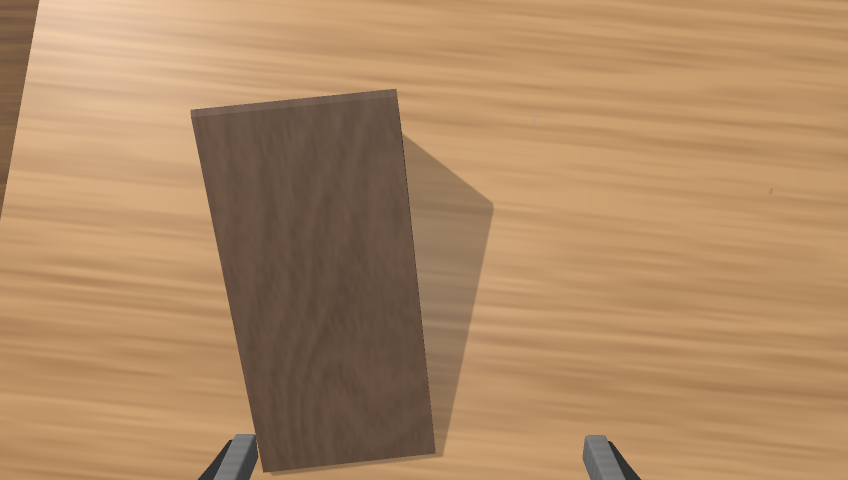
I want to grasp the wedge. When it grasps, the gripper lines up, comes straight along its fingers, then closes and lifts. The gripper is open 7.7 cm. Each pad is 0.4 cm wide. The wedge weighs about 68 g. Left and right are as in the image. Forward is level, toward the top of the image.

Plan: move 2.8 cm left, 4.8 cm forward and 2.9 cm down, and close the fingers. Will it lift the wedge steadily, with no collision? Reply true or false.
true
